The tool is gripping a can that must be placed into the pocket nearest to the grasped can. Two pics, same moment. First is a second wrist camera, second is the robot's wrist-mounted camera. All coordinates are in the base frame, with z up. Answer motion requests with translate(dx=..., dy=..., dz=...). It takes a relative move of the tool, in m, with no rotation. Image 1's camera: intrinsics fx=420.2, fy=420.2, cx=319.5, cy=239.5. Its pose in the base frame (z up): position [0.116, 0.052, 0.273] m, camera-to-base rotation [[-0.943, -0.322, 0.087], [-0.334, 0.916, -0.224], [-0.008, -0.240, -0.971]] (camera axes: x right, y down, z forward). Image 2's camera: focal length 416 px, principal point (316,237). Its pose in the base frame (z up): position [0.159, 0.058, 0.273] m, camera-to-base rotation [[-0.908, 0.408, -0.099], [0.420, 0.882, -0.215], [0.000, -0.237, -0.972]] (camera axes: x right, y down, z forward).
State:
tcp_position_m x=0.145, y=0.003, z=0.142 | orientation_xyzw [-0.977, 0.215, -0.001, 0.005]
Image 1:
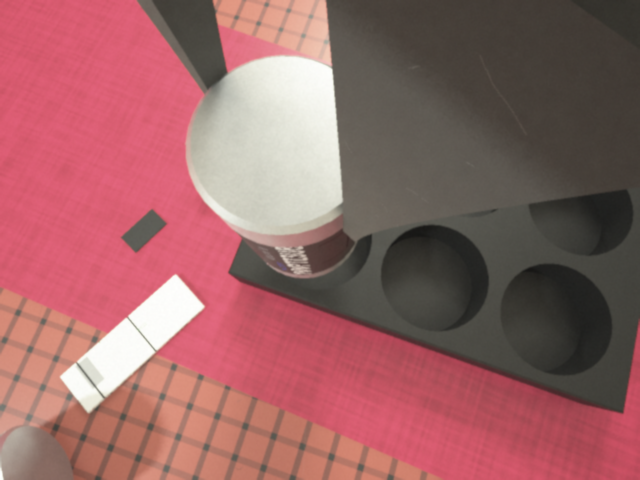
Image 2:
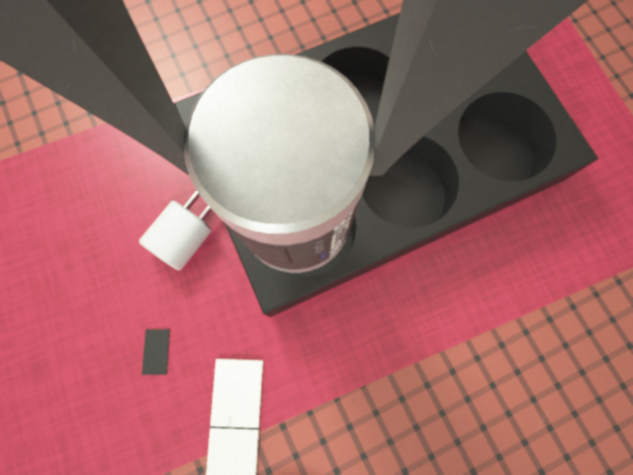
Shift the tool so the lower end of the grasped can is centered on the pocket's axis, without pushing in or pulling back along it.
translate(dx=-0.006, dy=-0.004, dz=0.000)
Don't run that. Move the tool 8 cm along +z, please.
translate(dx=0.000, dy=0.000, dz=0.080)
